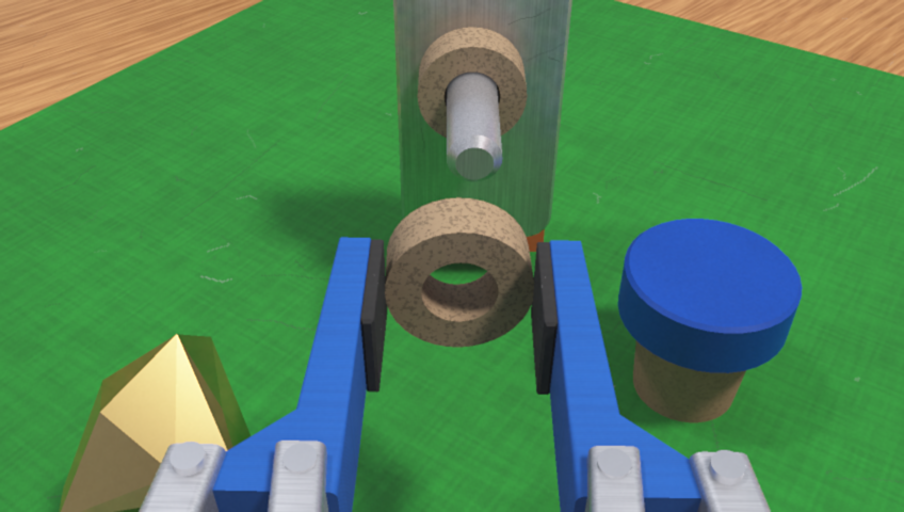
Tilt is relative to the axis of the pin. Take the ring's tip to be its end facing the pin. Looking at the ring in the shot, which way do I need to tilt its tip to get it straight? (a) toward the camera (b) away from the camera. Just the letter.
a
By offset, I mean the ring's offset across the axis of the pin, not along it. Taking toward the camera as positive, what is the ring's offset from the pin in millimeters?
2 mm
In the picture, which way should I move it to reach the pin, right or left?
right
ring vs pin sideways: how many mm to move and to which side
4 mm, right
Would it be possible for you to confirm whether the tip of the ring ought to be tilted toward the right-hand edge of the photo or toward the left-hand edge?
It ought to be tilted toward the right-hand edge.
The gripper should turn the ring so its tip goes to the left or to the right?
So the tip goes to the right.
